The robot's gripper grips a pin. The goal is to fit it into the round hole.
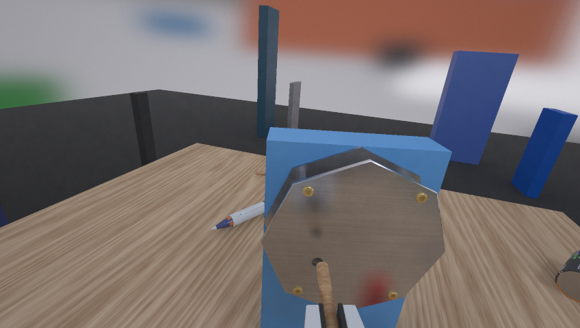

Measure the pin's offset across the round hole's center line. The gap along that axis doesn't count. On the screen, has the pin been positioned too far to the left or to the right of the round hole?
It has been positioned too far to the right.
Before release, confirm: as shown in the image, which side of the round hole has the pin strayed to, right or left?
Right
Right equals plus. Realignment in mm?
-2.3 mm
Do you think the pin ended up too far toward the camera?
Yes
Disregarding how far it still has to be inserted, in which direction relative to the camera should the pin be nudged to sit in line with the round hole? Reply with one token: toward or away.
away
